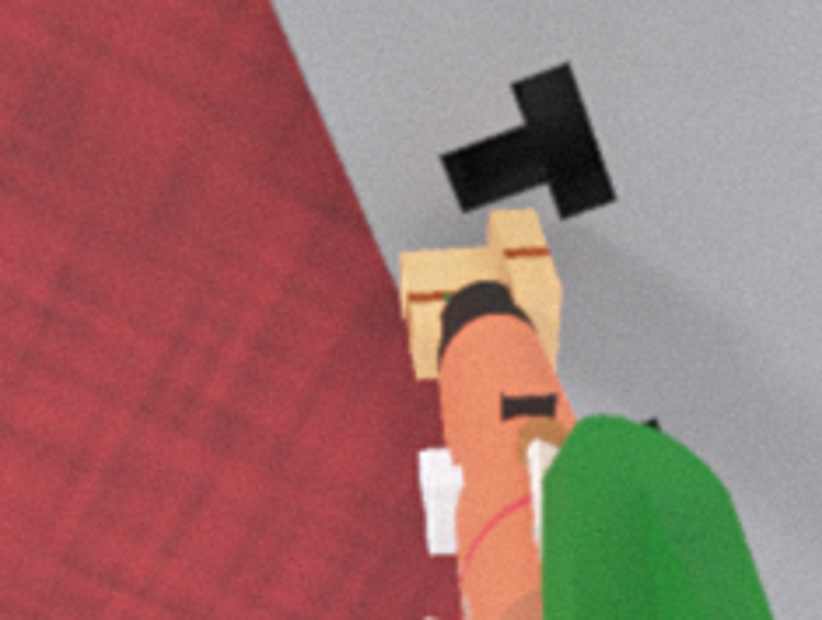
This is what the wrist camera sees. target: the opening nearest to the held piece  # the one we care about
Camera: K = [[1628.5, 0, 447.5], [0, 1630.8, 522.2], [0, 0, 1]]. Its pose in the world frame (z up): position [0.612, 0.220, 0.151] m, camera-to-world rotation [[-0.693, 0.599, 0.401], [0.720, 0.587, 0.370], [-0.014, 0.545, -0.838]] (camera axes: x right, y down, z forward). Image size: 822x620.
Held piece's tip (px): (464, 267)
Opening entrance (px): (521, 159)
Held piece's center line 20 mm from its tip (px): (500, 401)
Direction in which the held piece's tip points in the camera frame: [-0.14, -0.66, 0.74]
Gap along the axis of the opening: 3.5 mm
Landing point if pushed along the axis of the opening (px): (465, 252)
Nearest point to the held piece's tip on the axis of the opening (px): (522, 173)
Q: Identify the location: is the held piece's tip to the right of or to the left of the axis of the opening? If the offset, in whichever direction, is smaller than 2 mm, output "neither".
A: Left
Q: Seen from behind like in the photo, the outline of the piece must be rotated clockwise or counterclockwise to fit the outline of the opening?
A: counterclockwise
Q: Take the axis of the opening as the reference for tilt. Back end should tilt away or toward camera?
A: toward
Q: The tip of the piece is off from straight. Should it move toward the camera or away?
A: away
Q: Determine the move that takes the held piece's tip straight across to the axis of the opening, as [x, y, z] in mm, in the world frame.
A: [-9.9, -2.6, 0.0]
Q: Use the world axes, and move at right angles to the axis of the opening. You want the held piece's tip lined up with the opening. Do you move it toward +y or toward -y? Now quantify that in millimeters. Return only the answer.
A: 2.6 mm -y
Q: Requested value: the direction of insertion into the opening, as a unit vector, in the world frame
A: [0.00, 0.00, -1.00]
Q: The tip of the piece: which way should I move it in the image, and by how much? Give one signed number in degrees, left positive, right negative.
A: -8.2°
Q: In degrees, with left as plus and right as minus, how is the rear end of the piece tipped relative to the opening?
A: -8.2°
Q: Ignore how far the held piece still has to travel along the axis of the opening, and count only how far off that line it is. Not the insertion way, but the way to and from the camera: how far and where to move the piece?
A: 8.8 mm closer to the camera
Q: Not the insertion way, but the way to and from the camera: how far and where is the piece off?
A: 8.8 mm too far from the camera
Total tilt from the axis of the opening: 12.0 deg
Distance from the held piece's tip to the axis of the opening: 10.2 mm
